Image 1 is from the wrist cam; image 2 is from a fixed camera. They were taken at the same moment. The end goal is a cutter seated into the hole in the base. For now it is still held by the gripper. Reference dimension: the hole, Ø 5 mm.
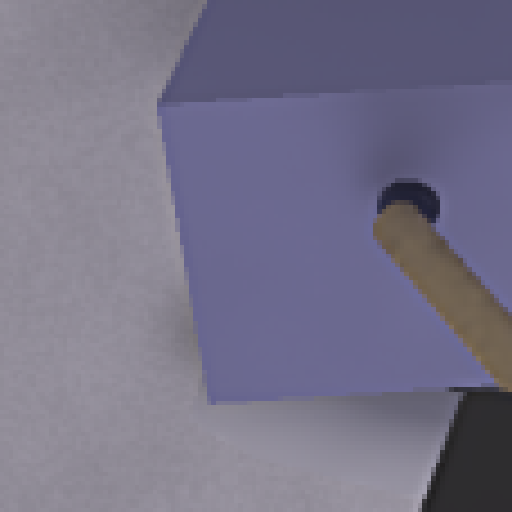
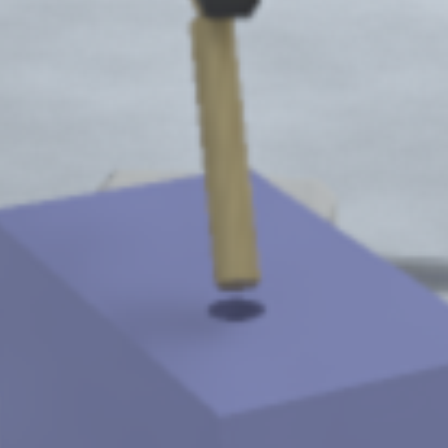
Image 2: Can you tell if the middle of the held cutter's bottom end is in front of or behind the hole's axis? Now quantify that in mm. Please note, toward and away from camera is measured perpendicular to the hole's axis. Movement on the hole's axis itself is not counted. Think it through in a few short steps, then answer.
Image 2: leading end at [238, 287], hole at [236, 309]
Image 1: leading end at [393, 220], hole at [409, 206]
Let g be the gap along the axis, d the offset away from image 2's camera, and s the offset to the right in image 2
s ≈ 0.2 mm
In image 2 it looks 1.9 mm out along the axis: 0.92 g + 0.4 d = 1.9
In image 1 it looks -0.9 mm across the axis (right is positive): 0.99 d - 0.14 s = -0.9
Solving: g = 2.4 mm, d = -0.9 mm
Final answer: 0.9 mm in front
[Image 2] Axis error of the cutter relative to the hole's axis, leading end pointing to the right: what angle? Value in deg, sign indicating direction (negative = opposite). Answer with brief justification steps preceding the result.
Leading end at [238, 287]
20 mm back along its center line: [216, 66]
If it were straight, that would be at [237, 67]
The difference has a component of 21.8 px to the left
At about 11.79 px/mm, that's 21.8 / 11.79 = 1.8 mm
Its tail end leans asin(1.8 / 20) = 5° that way, so its leading end points to the right
Final answer: 5
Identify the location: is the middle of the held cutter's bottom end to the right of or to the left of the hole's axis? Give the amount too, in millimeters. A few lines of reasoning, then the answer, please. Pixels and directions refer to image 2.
Leading end at [238, 287], hole at [236, 309]
Gap along the axis ≈ 2.5 mm
Pushed straight in, it lands at [238, 314]
Its miss has a component of 2.1 px to the right
Scale that way ≈ 11.6 px/mm
Offset = 2.1 / 11.6 = 0.2 mm
Final answer: 0.2 mm right
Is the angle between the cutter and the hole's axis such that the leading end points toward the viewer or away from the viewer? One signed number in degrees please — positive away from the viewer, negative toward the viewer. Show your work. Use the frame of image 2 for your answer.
If it were straight, the cutter would be seen about 67° from end-on
It's seen about 101° from end-on
Its tail end leans 101 - 67 = 34° away from the viewer, so its leading end points toward the viewer
Final answer: -34
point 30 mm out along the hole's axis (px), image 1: [355, 429]
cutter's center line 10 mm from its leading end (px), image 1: [453, 290]
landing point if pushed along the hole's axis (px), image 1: [397, 205]
